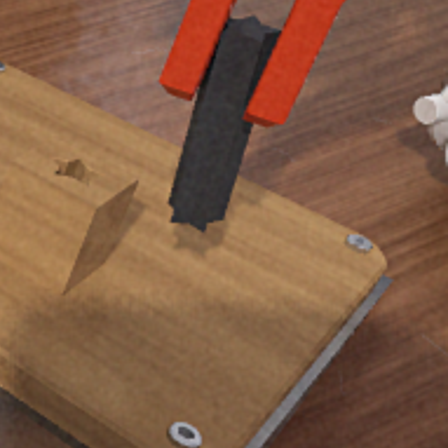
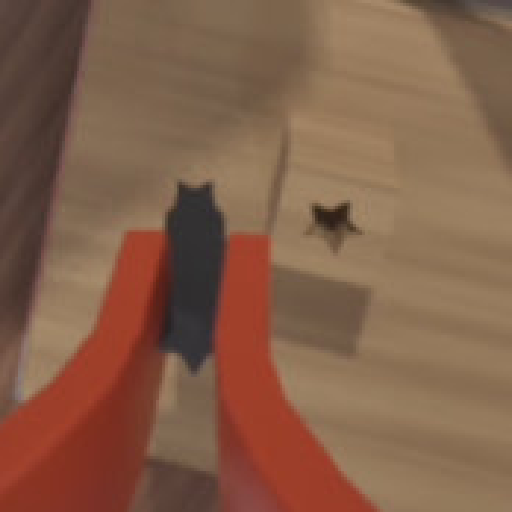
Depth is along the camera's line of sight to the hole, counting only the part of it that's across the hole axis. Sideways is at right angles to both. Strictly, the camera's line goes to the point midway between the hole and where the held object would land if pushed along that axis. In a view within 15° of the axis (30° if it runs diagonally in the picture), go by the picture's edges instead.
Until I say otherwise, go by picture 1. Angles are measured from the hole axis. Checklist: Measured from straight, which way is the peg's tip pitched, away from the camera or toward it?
The tip is pitched 6° away from the camera.

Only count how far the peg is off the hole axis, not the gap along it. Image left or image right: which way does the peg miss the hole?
Image right

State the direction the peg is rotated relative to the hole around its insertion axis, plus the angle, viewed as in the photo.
clockwise, 6°

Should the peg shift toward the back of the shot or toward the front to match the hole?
Toward the back

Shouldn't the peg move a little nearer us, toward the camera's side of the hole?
No

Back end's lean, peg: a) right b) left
b

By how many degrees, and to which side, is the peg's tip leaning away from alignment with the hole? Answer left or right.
7 degrees, right
